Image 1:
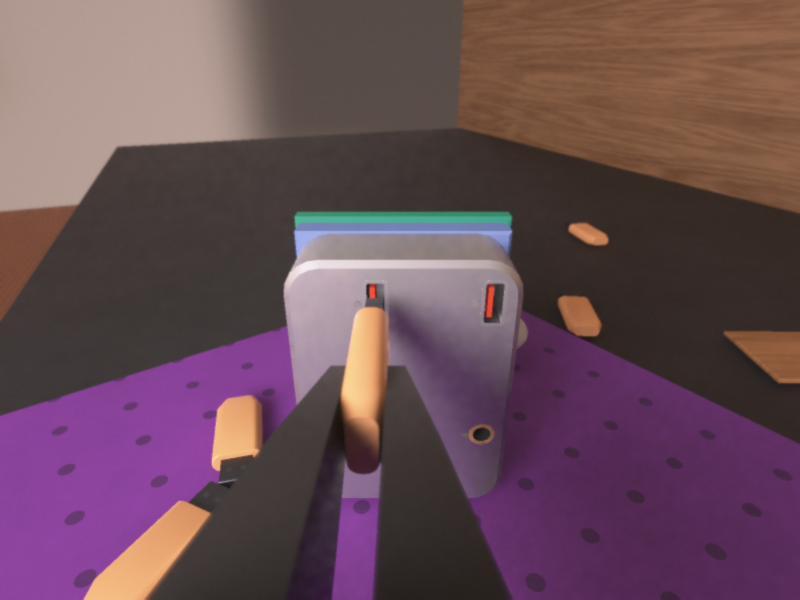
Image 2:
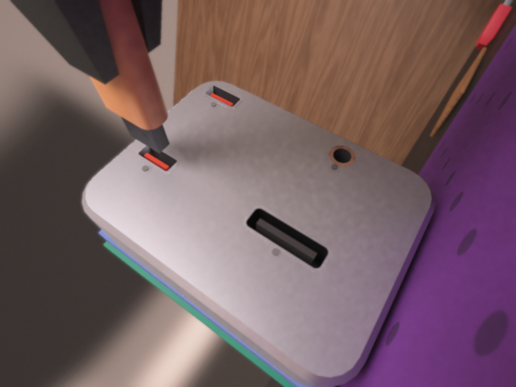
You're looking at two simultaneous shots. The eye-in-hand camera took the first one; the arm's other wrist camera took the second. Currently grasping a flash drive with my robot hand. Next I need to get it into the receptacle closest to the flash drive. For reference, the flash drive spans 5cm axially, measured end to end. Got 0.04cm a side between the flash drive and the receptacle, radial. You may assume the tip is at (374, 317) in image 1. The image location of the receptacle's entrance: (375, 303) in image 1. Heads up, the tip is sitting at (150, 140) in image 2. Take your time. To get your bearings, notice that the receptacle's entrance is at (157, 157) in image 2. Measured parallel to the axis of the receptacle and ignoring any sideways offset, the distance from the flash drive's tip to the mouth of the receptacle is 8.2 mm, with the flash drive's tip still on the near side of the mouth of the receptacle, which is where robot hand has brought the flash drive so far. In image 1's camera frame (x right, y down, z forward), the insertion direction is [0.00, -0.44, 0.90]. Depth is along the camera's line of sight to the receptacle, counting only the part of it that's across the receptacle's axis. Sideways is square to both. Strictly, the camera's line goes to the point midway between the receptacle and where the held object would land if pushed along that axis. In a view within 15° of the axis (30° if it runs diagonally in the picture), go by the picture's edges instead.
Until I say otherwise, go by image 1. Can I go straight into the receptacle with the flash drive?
Yes. It's lined up and straight, so push it straight in.
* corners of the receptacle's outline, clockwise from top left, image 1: (365, 283), (384, 283), (384, 323), (367, 323)
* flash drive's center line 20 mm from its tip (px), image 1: (370, 357)
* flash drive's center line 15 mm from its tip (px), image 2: (133, 101)
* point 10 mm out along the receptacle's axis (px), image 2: (148, 136)
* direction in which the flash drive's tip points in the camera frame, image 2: [0.00, 0.52, 0.86]
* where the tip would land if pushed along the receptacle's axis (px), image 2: (157, 157)
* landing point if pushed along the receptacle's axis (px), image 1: (376, 303)
